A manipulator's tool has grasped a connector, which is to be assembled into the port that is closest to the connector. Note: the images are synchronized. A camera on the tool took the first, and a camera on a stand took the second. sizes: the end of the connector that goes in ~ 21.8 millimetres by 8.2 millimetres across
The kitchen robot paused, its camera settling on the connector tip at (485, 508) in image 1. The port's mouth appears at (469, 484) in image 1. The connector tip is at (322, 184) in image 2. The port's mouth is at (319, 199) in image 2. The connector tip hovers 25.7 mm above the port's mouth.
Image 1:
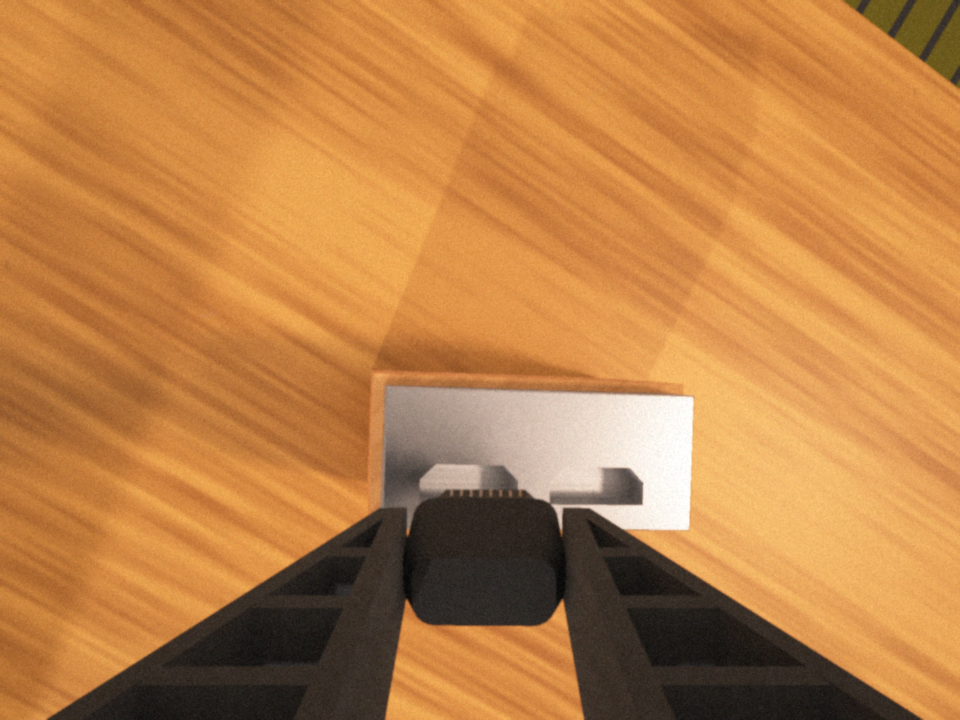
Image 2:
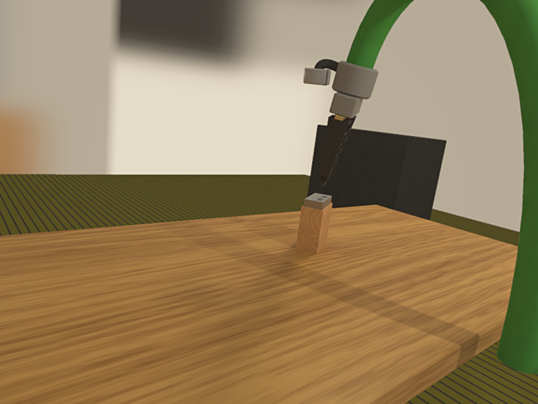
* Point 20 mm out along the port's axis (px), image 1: (482, 499)
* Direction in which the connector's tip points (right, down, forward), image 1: [0.01, -0.20, 0.98]
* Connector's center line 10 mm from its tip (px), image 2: (324, 179)
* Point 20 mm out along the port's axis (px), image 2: (321, 187)
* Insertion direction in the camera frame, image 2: [-0.12, 0.97, 0.21]
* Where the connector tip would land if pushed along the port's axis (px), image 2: (320, 199)
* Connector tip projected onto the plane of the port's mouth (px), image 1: (469, 488)
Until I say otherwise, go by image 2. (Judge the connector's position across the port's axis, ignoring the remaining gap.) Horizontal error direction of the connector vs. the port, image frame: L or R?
R
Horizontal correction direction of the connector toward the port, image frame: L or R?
L
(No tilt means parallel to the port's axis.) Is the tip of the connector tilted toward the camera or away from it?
away
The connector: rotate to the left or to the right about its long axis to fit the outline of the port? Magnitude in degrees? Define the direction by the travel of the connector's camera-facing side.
Left, 3°
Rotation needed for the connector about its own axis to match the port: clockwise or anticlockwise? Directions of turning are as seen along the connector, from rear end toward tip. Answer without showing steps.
Clockwise
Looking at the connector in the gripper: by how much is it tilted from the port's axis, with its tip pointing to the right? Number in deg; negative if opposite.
-10
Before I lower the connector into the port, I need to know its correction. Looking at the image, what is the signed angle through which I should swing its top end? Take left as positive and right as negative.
10°
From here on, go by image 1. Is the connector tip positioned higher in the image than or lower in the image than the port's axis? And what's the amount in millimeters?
Lower, 0.9 mm
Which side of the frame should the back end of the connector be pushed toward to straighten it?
Right
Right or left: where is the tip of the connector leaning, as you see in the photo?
right
